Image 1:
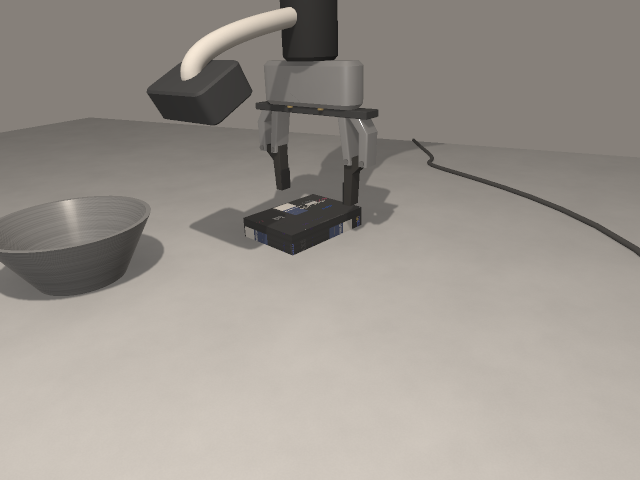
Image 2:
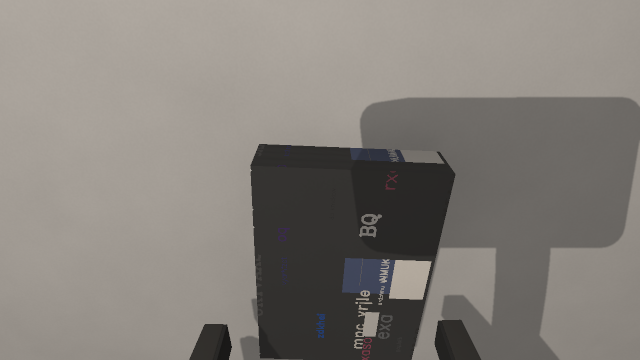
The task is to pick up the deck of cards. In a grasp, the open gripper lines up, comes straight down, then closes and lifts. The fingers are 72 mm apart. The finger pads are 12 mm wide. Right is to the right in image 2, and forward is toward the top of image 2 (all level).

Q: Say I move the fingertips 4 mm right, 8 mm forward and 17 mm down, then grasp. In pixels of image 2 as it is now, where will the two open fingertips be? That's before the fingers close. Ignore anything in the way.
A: (246, 283) and (436, 280)

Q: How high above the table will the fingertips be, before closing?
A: 15 mm

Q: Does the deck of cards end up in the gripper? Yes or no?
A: Yes

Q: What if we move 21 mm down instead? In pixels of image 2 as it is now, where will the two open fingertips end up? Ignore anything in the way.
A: (241, 291) and (421, 288)

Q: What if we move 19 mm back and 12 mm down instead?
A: (241, 343) and (420, 340)

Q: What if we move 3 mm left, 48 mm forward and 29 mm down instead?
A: (223, 177) and (423, 171)
